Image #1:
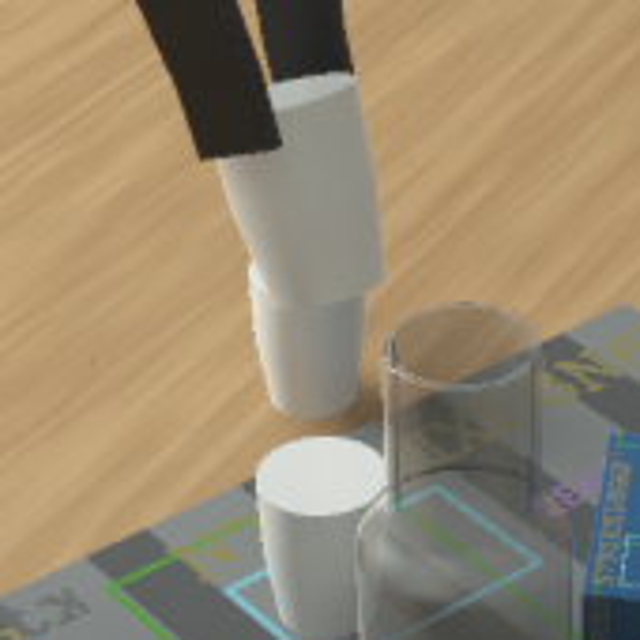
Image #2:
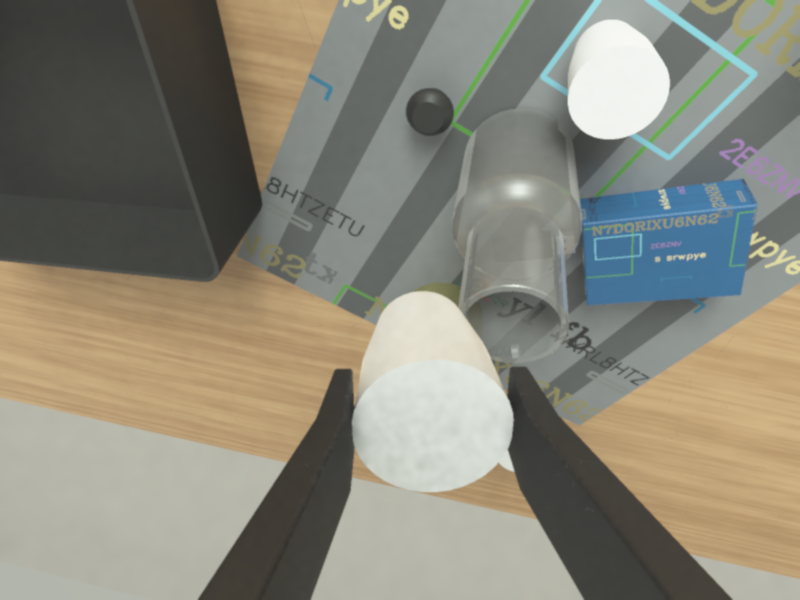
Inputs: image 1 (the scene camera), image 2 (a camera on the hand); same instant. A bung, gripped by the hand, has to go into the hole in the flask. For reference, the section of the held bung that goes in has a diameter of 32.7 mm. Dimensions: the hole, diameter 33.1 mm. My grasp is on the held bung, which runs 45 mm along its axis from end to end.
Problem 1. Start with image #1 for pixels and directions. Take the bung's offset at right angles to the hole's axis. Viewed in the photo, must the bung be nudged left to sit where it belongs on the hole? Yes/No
No
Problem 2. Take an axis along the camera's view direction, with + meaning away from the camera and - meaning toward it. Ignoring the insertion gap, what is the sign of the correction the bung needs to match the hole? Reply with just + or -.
+
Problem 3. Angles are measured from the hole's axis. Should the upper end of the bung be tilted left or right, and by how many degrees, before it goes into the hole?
Right, 12 degrees
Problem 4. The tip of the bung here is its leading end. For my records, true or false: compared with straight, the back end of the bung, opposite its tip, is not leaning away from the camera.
False
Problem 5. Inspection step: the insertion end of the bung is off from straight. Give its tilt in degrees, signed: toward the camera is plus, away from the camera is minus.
18°
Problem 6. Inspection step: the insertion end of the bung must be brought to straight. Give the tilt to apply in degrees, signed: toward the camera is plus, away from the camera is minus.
-18°
